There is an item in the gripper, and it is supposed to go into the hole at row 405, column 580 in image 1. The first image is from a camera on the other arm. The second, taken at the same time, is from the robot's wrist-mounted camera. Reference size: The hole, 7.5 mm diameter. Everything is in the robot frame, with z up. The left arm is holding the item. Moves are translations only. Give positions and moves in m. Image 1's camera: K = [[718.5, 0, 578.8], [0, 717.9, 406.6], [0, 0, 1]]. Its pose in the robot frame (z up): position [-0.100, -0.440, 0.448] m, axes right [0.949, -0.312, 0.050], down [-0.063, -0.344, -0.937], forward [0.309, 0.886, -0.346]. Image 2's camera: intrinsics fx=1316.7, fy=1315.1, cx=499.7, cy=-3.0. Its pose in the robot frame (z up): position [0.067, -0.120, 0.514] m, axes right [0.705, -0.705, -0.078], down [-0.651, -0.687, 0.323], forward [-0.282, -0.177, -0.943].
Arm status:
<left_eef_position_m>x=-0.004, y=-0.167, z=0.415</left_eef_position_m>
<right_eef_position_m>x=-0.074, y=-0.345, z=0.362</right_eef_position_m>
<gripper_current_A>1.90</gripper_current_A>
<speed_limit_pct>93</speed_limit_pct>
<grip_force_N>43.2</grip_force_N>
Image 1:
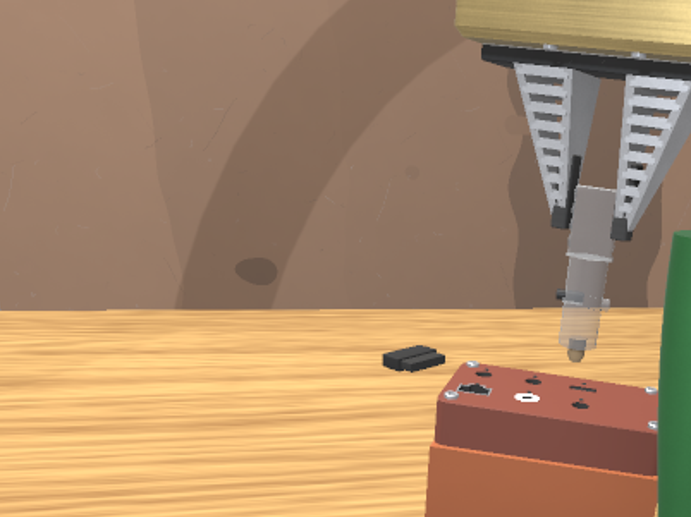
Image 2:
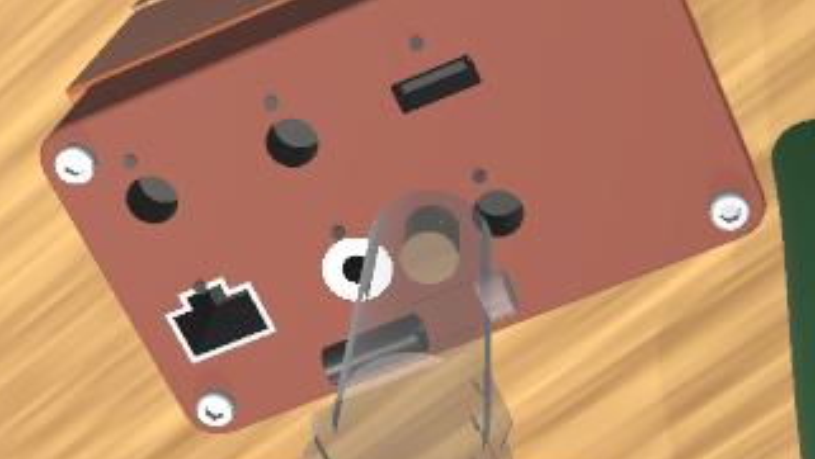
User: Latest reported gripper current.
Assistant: 1.90 A
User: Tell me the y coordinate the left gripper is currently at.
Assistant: -0.167
